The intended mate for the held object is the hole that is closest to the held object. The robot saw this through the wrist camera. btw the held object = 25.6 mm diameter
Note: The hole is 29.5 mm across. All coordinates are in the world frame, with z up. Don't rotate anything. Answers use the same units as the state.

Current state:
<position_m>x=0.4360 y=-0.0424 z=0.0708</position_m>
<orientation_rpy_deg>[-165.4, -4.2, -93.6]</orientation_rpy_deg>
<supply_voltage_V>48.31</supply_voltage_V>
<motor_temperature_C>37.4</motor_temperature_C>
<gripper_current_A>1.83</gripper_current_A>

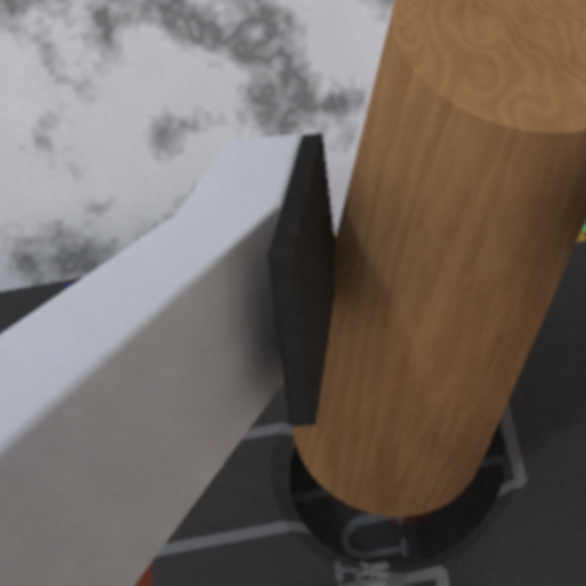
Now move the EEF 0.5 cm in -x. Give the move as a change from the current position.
x=-0.0050 y=0.0000 z=0.0000
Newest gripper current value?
1.83 A
